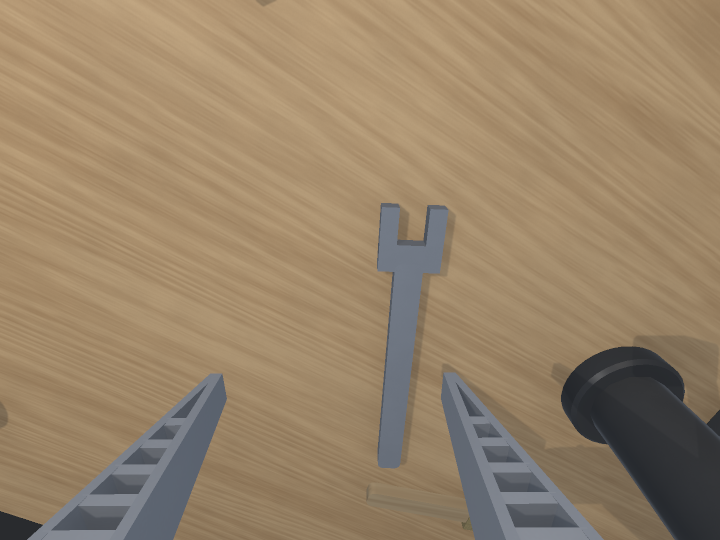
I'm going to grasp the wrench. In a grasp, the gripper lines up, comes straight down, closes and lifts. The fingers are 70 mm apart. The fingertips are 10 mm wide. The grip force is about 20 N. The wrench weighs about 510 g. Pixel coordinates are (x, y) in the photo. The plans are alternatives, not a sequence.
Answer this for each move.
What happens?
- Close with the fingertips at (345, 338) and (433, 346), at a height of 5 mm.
It's held firmly, and lifts cleanly.
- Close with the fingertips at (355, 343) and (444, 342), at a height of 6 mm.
It's held firmly, and lifts cleanly.
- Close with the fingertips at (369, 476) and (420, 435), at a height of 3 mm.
It slips out as the fingers close.
